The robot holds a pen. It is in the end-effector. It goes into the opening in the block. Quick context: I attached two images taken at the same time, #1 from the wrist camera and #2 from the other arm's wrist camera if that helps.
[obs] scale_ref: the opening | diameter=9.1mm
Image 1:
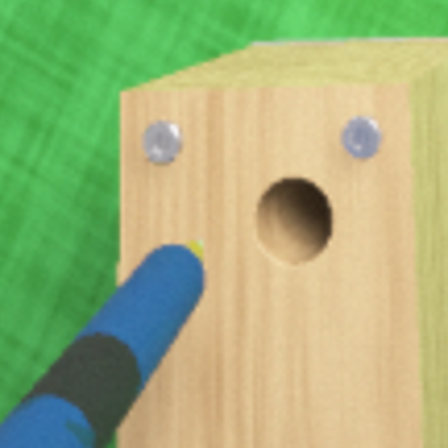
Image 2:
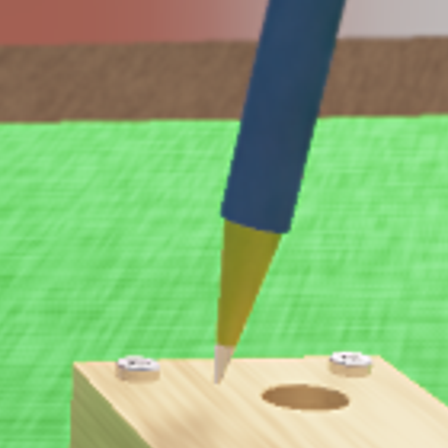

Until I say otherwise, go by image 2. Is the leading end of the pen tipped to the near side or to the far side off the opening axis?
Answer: near side
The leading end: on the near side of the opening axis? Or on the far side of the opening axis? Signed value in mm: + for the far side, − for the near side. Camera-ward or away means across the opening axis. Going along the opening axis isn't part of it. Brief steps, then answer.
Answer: Image 2: leading end at x=216, y=383, opening at x=304, y=397
Image 1: leading end at x=200, y=242, opening at x=293, y=221
Let g be the gap along the axis, d the offset away from image 2's camera, and s the offset to the right in image 2
s ≈ -9.0 mm
In image 2 it looks 0.6 mm out along the axis: 0.96 g + 0.27 d + 0.01 s = 0.6
In image 1 it looks 9.5 mm out along the axis: 0.35 g - 0.77 d - 0.53 s = 9.5
Solving: g = 2.2 mm, d = -5.2 mm
=> -5.2
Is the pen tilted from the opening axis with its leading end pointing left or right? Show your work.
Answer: Leading end at x=216, y=383
30 mm back along its center line: x=290, y=71
If it were straight, that would be at x=238, y=65
The difference has a component of 51.8 px right
At about 10.67 px/mm, that's 51.8 / 10.67 = 4.9 mm
Its tail end leans asin(4.9 / 30) = 9° that way, so its leading end points left
=> left
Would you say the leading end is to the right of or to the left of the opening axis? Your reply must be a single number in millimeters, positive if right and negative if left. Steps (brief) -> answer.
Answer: Leading end at x=216, y=383, opening at x=304, y=397
Gap along the axis ≈ 2.1 mm
Pushed straight in, it lands at x=215, y=404
Its miss has a component of 88.7 px left
Scale that way ≈ 9.84 px/mm
Offset = 88.7 / 9.84 = 9.0 mm
=> -9.0
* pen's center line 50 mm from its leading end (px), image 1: x=77, y=406
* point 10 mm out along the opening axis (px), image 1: x=265, y=243
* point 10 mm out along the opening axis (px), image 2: x=313, y=298
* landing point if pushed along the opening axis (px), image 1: x=206, y=237
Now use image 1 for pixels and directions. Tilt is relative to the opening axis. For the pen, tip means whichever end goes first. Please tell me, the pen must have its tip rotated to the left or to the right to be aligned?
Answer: To the right.
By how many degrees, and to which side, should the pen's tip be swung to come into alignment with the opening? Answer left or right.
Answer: 10 degrees, right
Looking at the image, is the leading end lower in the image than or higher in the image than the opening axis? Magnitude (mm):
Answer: lower, 2.1 mm
